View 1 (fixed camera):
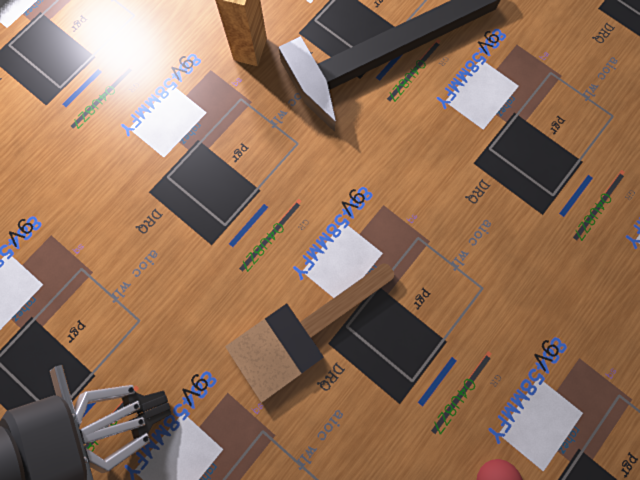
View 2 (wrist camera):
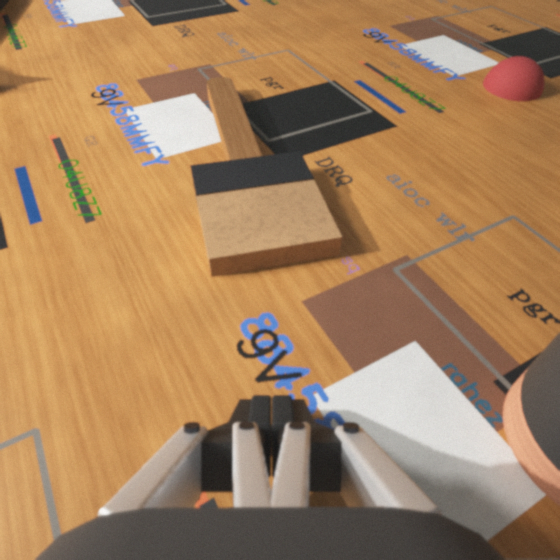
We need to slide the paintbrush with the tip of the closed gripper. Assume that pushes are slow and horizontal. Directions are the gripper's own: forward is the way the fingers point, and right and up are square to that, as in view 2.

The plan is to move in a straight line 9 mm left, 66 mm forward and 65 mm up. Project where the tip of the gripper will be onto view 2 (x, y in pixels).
(254, 234)

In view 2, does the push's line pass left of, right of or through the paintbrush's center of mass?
Through it

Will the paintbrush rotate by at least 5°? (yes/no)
no
